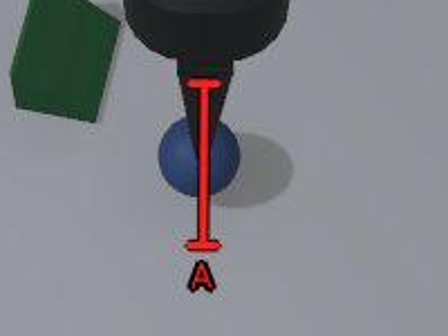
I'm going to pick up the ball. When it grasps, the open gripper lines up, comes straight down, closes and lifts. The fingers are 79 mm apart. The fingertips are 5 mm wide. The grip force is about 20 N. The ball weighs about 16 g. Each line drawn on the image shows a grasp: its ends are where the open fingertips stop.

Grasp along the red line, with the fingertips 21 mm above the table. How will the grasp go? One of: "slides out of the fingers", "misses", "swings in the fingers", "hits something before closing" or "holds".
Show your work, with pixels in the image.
Open fingertips: [203, 245] and [204, 83]
Way in: clear.
The fingers overlap it by 17 mm from their tips.
Width at the pads: 36 mm
Once gripped, the pads press on it about 10° from head-on.
Weight: about 16 g
Center of mass: [199, 156], 2 mm horizontally from the middle of where it's gripped
The pads can hold that.
Answer: holds
